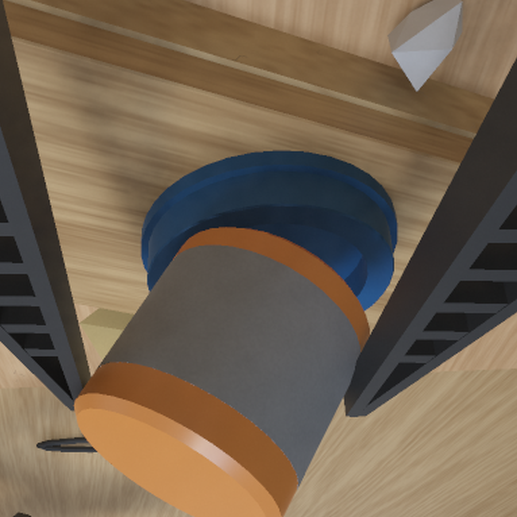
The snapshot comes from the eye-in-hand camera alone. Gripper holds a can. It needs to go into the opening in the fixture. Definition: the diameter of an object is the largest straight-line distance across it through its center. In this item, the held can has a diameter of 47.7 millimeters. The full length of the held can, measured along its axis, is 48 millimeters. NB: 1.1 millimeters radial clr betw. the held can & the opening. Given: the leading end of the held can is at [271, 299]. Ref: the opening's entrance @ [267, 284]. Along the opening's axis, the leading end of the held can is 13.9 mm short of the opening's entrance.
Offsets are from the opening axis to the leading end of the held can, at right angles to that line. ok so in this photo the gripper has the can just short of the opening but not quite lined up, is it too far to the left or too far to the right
too far to the right
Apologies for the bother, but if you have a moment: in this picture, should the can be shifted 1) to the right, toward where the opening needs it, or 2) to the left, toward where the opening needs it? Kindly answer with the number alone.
2
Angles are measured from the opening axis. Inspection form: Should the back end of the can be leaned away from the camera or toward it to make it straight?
The back end should be leaned 6° away from the camera.
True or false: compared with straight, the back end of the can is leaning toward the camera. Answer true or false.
true
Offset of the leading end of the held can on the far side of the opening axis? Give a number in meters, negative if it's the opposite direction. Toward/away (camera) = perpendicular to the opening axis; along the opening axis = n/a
-0.0152
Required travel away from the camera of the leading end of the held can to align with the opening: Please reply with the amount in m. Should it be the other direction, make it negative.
0.0152
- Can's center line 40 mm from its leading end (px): [187, 441]
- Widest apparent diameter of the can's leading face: 191 px
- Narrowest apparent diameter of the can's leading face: 106 px
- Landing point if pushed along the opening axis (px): [269, 249]
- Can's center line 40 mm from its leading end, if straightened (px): [281, 467]
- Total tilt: 29°
